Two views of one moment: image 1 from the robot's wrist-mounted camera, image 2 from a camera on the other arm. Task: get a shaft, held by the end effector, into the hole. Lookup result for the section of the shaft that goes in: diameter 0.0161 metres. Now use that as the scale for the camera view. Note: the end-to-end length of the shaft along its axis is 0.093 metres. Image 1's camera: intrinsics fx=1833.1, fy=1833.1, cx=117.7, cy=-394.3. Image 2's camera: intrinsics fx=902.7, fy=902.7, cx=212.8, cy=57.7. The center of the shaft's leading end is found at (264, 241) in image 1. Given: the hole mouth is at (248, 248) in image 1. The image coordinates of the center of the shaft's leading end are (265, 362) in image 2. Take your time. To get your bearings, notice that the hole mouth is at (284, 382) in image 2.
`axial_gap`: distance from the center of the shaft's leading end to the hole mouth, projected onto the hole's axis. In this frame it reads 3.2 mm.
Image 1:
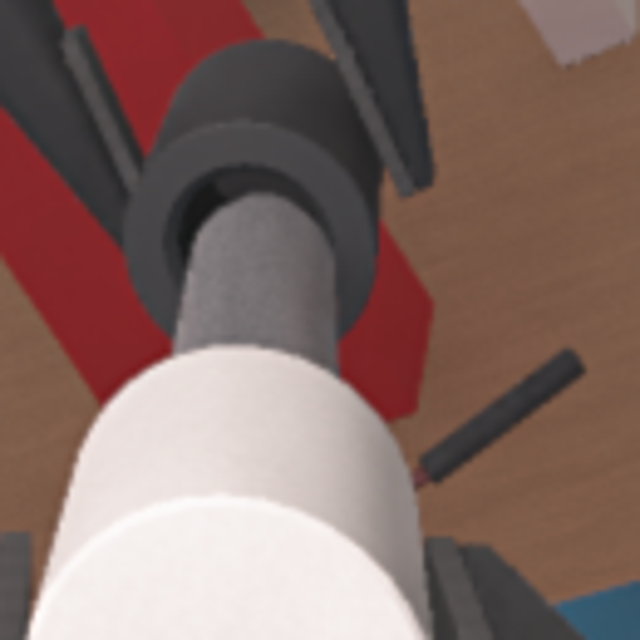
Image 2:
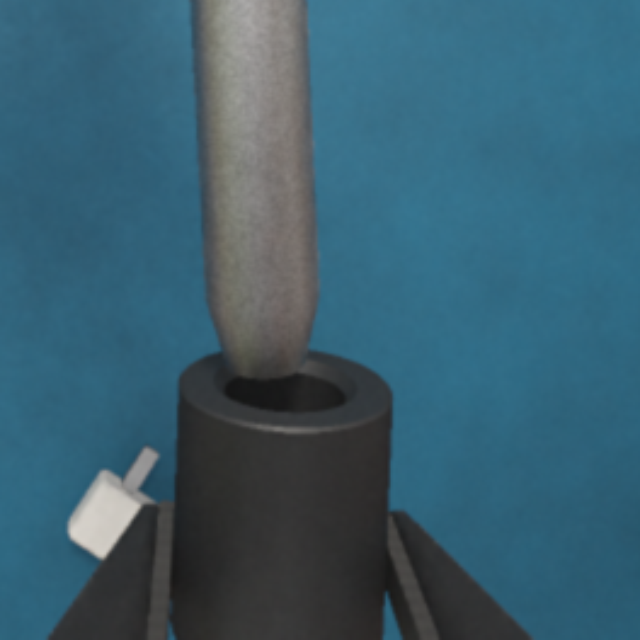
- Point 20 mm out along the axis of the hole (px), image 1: (230, 323)
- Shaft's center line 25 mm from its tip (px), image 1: (258, 322)
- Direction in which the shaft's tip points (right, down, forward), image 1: [0.11, 0.01, 0.99]
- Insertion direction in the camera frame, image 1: [0.17, -0.06, 0.98]
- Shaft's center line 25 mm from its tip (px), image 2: (257, 187)
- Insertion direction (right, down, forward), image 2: [-0.04, 1.00, 0.03]
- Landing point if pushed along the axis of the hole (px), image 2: (264, 385)
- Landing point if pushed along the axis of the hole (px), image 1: (266, 230)
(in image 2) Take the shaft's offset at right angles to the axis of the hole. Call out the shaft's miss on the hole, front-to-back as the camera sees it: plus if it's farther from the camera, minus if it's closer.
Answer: -1 mm
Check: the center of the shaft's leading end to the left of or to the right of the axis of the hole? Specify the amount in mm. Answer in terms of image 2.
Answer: Left, 3 mm
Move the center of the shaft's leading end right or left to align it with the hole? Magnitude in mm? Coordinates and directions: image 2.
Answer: Right, 3 mm
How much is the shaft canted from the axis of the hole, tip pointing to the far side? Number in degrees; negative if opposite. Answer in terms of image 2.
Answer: 3
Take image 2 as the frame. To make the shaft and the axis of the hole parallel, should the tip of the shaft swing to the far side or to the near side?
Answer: Near side
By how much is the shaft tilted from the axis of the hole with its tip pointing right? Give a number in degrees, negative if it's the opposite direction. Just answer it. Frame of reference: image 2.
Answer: 5
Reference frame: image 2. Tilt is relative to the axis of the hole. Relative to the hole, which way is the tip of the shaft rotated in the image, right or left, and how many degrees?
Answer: Right, 5 degrees
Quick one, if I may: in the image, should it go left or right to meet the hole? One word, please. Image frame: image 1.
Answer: left
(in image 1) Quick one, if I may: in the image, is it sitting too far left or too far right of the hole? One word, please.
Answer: right
